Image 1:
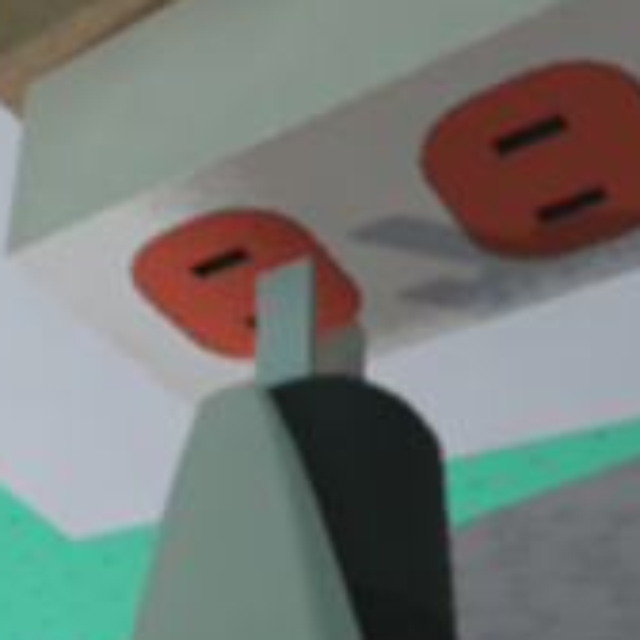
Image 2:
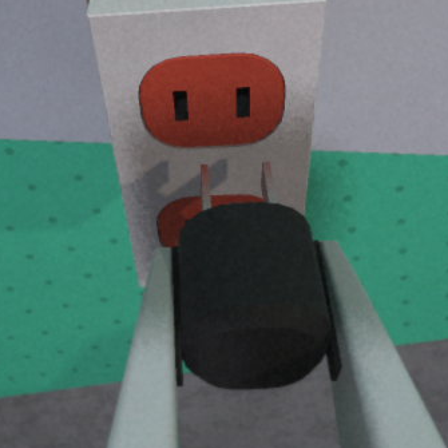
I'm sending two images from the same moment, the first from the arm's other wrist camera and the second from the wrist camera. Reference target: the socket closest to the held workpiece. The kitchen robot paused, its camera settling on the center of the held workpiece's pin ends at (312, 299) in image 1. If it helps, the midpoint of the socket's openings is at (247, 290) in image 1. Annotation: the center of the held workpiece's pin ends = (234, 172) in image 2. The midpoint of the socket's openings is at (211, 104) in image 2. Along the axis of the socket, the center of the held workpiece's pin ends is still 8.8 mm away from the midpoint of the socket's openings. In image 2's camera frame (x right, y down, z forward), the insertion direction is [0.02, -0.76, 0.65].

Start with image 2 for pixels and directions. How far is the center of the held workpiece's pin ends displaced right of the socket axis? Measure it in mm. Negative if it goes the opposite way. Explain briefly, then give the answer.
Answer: Leading end at (234, 172), socket at (211, 104)
Gap along the axis ≈ 8.8 mm
Pushed straight in, it lands at (232, 144)
Its miss has a component of 18.5 px right
Scale that way ≈ 4.77 px/mm
Offset = 18.5 / 4.77 = 3.9 mm
=> 3.9

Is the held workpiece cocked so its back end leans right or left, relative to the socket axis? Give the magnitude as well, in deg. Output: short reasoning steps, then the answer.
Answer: Leading end at (234, 172)
30 mm back along its center line: (248, 289)
If it were straight, that would be at (242, 289)
The difference has a component of 6.1 px right
At about 5.61 px/mm, that's 6.1 / 5.61 = 1.1 mm
Its back end leans asin(1.1 / 30) = 2° that way, so its leading end points left
=> Right, 2°

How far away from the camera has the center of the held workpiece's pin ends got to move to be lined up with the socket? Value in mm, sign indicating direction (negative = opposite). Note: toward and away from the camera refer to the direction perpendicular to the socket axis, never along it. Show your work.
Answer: Image 2: leading end at (234, 172), socket at (211, 104)
Image 1: leading end at (312, 299), socket at (247, 290)
Let g be the gap along the axis, d the offset away from image 2's camera, and s the offset to the right in image 2
s ≈ 3.9 mm
In image 2 it looks 14.2 mm out along the axis: 0.62 g + 0.78 d - 0.02 s = 14.2
In image 1 it looks 1.1 mm out along the axis: 0.79 g - 0.34 d - 0.52 s = 1.1
Solving: g = 8.8 mm, d = 11.3 mm
=> -11.3

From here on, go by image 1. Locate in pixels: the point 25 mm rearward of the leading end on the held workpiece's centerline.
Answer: (314, 489)

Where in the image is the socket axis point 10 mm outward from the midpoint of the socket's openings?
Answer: (247, 356)

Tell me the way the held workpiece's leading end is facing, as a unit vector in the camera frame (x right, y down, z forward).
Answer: [0.06, -0.85, 0.53]

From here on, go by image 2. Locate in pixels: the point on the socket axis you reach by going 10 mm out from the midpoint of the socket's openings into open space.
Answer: (213, 136)

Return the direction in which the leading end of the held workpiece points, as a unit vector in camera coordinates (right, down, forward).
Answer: [-0.02, -0.76, 0.65]

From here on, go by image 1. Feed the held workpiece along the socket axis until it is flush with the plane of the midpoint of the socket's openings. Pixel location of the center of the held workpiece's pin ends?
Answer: (310, 240)

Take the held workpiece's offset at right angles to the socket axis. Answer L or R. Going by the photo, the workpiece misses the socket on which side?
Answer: R
